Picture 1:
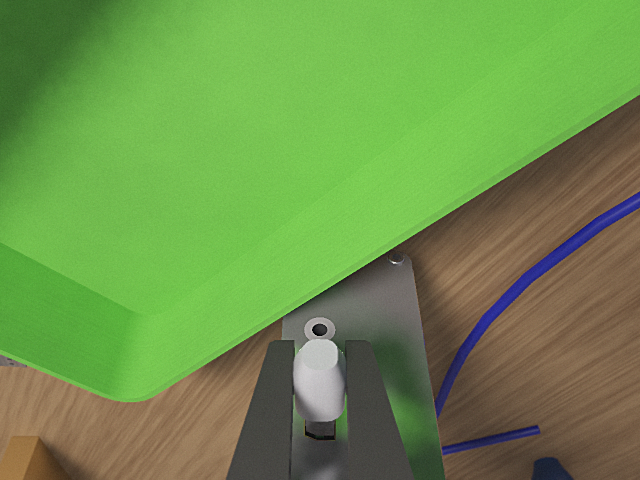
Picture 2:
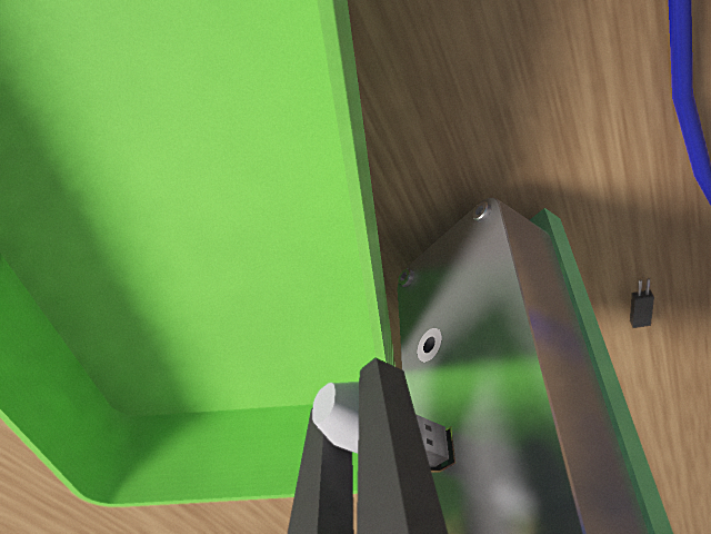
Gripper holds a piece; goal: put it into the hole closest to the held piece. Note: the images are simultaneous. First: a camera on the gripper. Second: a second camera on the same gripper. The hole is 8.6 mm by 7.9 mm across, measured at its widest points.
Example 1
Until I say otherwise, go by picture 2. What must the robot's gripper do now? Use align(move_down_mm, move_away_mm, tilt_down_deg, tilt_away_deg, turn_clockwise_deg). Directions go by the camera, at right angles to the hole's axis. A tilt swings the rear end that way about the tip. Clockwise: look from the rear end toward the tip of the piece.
align(0.2, -0.2, 0, 0, 0)
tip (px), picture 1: [319, 421]
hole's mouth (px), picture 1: [319, 424]
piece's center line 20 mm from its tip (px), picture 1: [319, 381]
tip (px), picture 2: [436, 449]
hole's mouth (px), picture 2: [440, 451]
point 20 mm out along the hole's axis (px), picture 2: [372, 423]
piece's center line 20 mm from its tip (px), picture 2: [368, 421]
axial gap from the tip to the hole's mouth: 1.1 mm
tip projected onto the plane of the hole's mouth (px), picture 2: [440, 450]
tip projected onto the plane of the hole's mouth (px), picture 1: [319, 423]
